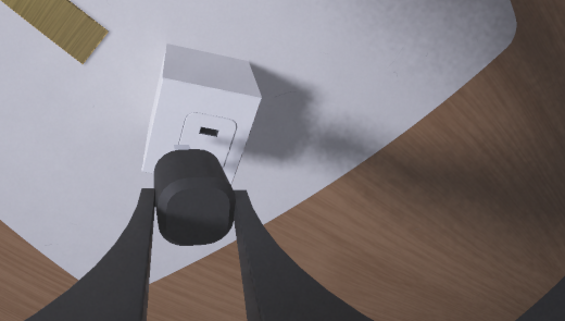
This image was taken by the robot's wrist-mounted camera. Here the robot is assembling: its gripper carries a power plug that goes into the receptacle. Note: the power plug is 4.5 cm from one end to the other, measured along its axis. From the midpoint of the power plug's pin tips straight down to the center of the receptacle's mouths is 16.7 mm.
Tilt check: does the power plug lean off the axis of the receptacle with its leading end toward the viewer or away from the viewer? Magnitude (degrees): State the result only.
Away, 10°
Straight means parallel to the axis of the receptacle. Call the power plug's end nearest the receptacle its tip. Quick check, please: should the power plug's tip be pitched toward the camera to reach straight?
Yes
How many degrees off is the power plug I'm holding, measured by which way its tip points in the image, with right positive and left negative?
-8°
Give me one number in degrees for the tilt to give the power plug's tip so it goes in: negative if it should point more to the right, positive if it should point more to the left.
-8°
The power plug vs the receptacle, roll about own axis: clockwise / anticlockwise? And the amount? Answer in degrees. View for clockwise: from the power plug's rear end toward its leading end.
Anticlockwise, 11°
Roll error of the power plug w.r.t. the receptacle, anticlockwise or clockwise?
Anticlockwise
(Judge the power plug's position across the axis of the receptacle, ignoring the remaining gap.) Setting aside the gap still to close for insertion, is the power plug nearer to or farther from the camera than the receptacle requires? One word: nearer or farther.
nearer
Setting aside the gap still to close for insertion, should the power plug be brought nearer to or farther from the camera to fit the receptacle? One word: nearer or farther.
farther
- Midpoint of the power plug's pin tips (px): (181, 159)
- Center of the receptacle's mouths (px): (205, 143)
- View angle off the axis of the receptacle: 33°
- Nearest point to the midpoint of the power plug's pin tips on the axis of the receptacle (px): (207, 164)
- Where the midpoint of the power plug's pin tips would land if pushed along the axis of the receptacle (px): (181, 138)
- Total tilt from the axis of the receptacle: 13°
